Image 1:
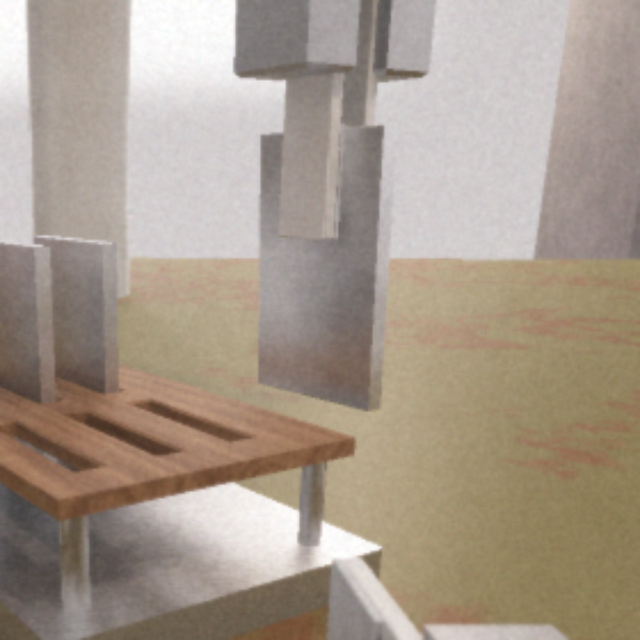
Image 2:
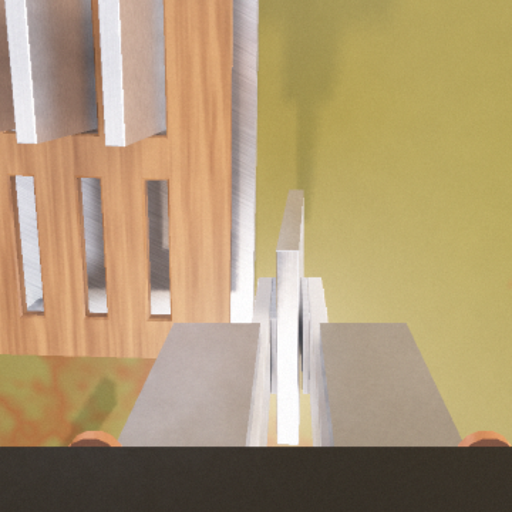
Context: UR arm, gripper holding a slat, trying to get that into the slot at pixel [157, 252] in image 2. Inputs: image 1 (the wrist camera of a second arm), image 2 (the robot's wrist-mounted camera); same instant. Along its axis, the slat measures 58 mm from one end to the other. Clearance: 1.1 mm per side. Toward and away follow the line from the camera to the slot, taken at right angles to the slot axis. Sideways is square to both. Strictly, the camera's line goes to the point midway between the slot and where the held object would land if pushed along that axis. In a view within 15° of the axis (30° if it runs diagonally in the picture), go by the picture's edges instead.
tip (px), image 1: (315, 395)
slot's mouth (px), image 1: (186, 418)
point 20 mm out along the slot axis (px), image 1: (187, 325)
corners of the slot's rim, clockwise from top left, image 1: (128, 402), (150, 399), (254, 436), (230, 441)
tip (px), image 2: (296, 257)
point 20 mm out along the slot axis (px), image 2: (139, 275)
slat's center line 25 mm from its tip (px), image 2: (293, 288)
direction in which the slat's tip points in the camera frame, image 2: [0.04, -0.25, 0.97]
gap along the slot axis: 0.3 mm
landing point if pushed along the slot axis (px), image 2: (296, 256)
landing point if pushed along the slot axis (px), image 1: (315, 396)
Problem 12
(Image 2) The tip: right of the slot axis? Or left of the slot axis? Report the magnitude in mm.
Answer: 35.1 mm right
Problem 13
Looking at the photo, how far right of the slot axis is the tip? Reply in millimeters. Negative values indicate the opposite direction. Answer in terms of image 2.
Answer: +35.1
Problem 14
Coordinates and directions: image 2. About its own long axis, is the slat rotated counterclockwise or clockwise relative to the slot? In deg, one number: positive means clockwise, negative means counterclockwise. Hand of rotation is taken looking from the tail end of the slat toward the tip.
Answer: -2
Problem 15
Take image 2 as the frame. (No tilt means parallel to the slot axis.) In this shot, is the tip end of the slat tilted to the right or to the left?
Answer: It's tilted to the right.
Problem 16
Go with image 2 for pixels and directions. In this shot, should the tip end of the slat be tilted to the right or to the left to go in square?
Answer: It should be tilted to the left.
